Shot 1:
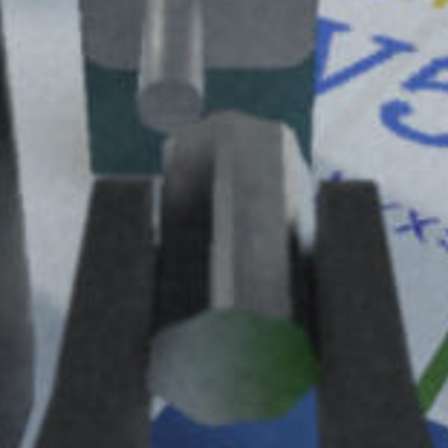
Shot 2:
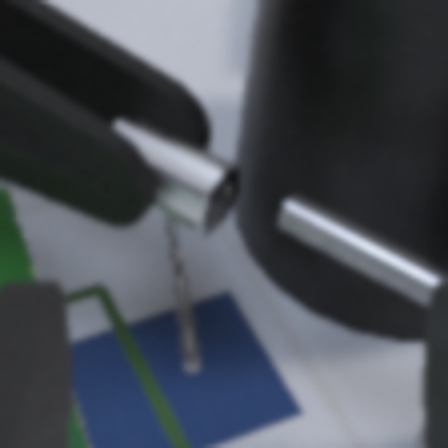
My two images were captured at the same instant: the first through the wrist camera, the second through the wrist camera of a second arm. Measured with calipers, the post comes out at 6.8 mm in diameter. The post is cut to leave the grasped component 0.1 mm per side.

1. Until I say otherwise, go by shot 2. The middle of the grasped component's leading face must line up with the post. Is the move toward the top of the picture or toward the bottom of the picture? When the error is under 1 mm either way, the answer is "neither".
Up

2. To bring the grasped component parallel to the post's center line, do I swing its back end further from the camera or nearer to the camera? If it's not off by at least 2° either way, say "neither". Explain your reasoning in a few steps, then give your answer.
Leading end at (221, 201)
10 mm back along its center line: (177, 178)
If it were straight, that would be at (177, 177)
The difference has a component of 0.9 px further from the camera
At about 1.91 px/mm, that's 0.9 / 1.91 = 0.5 mm
Its back end leans asin(0.5 / 10) = 3° that way, so its leading end points nearer to the camera
Answer: Nearer

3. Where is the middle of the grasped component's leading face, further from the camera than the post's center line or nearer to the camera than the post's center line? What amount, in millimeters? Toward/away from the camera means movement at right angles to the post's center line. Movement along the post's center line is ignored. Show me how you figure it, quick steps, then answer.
Shot 2: leading end at (221, 201), post at (288, 210)
Shot 1: leading end at (233, 167), post at (170, 106)
Let g be the gap along the axis, d the offset away from shot 2's camera, and s the offset downward in shot 2
s ≈ 4.2 mm
In shot 2 it looks 11.6 mm out along the axis: 0.96 g - 0.27 d = 11.6
In shot 1 it looks 5.5 mm out along the axis: 0.59 g + 0.64 d + 0.5 s = 5.5
Solving: g = 10.8 mm, d = -4.6 mm
Answer: 4.6 mm nearer
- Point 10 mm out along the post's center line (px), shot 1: (167, 168)
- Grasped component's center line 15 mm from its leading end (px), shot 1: (232, 285)
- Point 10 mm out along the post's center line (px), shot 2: (242, 186)
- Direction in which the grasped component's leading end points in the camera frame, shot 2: [0.84, 0.40, -0.37]
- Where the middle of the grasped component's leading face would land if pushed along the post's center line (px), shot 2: (271, 227)
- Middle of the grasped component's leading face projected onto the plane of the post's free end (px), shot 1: (231, 100)
